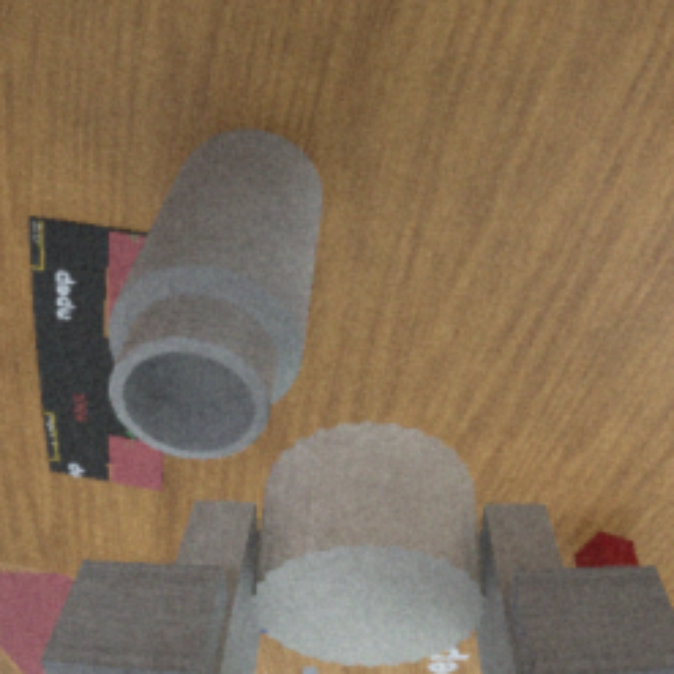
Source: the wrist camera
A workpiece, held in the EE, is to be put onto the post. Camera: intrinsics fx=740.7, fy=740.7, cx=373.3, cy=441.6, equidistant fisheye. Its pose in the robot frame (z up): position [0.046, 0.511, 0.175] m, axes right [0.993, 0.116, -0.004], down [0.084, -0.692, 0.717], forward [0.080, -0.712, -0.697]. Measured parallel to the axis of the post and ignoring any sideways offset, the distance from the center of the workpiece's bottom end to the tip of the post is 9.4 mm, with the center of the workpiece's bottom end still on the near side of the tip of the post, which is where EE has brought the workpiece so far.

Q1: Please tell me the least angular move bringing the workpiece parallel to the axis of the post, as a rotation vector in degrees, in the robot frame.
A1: [0, 0, 0]
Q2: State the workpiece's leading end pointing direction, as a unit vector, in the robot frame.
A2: [0.00, 0.00, -1.00]
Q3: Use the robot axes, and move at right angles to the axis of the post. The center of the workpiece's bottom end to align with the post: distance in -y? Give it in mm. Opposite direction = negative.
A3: -10
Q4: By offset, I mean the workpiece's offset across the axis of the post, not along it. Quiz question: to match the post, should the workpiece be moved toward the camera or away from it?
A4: Toward it
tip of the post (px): (188, 404)
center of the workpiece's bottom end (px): (369, 496)
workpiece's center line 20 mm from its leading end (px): (368, 590)
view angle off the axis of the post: 45 degrees
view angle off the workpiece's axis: 50 degrees
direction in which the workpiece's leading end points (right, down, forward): [0.00, -0.72, 0.70]
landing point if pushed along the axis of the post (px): (370, 458)
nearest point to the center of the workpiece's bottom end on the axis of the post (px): (178, 442)
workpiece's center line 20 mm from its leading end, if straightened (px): (368, 590)
